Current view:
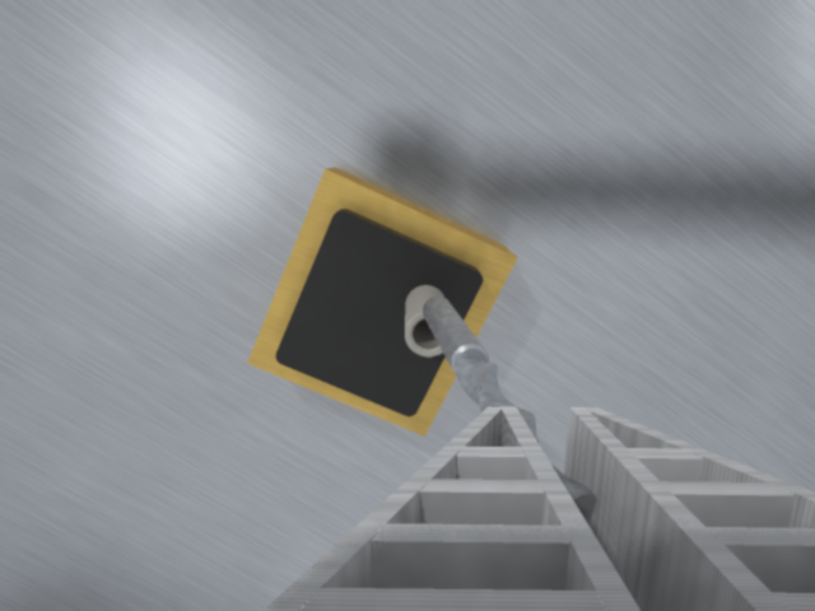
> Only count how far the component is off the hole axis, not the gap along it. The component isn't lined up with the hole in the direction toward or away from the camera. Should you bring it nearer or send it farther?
Farther

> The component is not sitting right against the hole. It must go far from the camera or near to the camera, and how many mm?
Far from the camera, by 7 mm.

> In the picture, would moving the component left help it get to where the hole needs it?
Yes

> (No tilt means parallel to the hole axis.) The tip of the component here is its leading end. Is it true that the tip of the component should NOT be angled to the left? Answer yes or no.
yes
